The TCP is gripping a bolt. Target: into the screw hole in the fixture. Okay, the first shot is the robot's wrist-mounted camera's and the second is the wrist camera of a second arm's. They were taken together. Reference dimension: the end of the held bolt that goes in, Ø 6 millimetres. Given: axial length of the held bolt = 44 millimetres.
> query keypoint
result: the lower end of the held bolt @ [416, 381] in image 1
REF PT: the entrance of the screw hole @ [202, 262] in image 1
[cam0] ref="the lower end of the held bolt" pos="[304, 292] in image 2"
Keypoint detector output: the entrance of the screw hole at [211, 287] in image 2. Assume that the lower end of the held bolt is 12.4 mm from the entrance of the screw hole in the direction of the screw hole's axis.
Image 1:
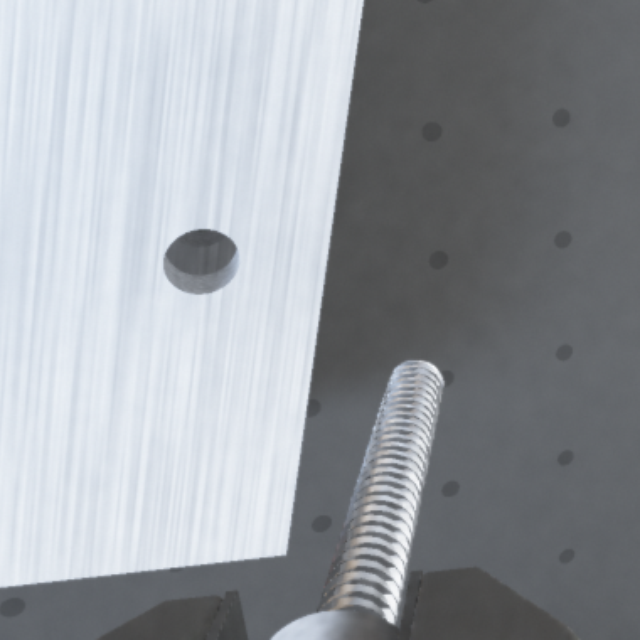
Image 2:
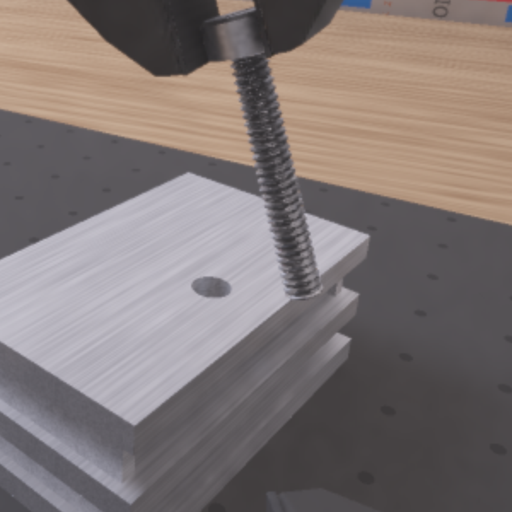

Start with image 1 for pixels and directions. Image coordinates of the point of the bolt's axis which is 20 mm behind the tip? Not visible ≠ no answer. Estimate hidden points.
[386, 502]

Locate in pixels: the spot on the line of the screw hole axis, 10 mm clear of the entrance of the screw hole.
[203, 298]

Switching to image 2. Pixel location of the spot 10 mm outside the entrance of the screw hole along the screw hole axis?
[215, 239]

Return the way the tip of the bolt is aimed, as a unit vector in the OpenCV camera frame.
[0.26, 0.94, 0.22]

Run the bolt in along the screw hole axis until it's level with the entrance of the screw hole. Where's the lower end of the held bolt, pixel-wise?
[294, 358]

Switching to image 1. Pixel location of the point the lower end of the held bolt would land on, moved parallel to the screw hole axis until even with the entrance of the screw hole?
[394, 332]

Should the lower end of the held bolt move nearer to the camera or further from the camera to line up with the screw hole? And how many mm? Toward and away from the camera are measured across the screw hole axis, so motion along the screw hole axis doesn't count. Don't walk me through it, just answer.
16 mm nearer

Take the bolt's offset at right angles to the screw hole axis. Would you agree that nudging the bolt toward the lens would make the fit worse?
No

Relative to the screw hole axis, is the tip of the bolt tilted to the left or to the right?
Right

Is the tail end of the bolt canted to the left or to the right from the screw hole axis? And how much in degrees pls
20° left

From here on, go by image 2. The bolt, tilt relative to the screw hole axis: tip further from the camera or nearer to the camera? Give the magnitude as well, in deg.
6° nearer
